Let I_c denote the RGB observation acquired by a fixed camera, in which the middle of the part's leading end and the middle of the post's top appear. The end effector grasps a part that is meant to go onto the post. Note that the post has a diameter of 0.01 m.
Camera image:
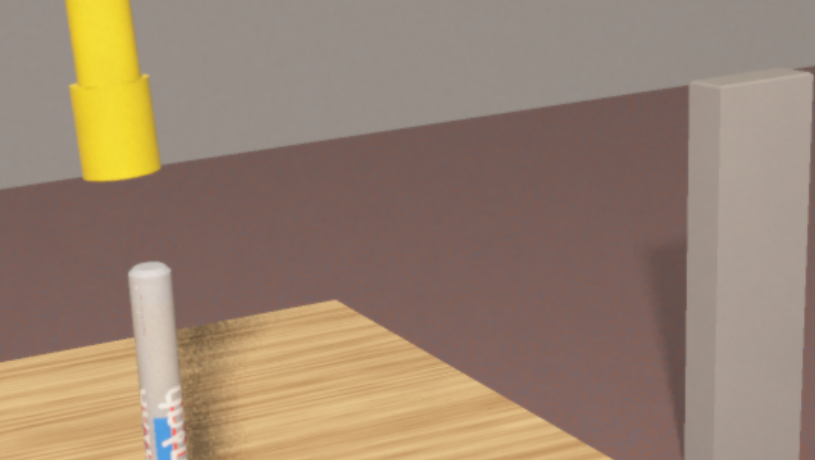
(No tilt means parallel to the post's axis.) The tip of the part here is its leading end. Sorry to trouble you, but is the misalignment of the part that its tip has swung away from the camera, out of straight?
No
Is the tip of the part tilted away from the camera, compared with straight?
No
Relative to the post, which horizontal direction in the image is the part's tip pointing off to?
Right
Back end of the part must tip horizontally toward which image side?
Right
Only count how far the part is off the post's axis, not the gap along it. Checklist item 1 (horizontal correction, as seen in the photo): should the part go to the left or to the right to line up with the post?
Right
